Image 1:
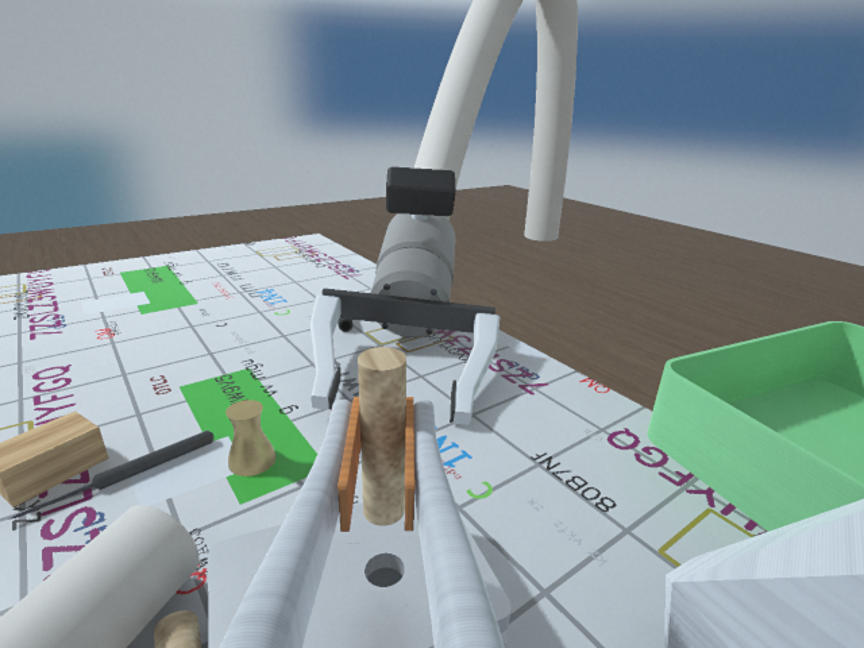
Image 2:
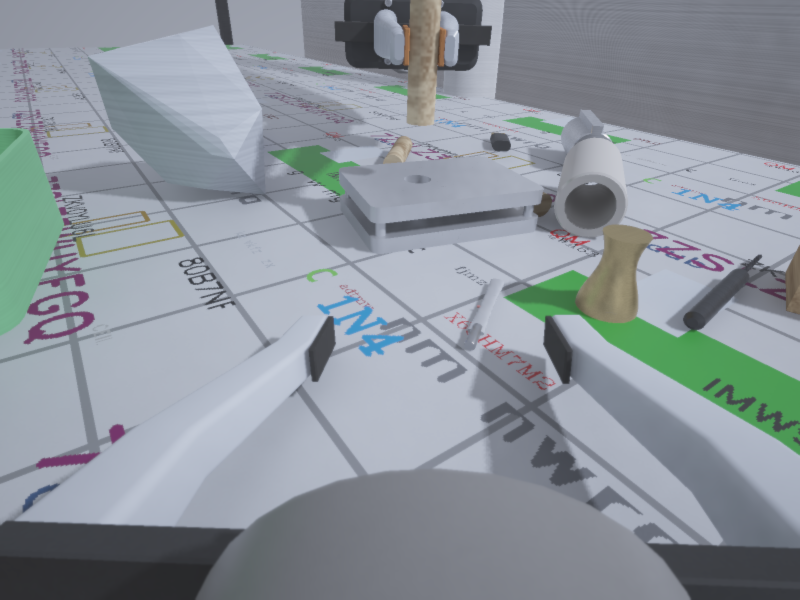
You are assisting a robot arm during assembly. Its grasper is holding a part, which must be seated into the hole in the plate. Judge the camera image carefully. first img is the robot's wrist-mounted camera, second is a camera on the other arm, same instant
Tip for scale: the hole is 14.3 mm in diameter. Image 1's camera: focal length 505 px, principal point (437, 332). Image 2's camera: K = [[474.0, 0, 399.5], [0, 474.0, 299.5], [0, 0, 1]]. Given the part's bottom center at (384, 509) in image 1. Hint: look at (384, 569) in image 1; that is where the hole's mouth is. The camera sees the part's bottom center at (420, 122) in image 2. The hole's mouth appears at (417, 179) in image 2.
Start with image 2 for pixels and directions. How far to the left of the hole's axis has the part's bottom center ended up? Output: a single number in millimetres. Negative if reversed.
0.0

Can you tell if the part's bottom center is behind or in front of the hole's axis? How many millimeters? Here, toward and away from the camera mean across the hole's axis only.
0.0 mm

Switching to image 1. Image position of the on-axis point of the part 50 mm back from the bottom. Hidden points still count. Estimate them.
(382, 381)

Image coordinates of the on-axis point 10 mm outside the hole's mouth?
(384, 549)

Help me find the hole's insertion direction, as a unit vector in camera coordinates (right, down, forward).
[-0.04, 0.90, 0.43]

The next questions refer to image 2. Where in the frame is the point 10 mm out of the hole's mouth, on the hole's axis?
(418, 160)

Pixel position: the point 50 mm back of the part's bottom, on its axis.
(425, 5)

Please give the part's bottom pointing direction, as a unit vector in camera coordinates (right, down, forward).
[-0.03, 0.85, 0.53]

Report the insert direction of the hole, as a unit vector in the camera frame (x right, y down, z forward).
[-0.03, 0.85, 0.53]

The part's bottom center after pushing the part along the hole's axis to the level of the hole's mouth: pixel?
(417, 179)

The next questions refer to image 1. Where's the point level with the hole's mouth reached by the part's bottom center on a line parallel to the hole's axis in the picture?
(384, 569)
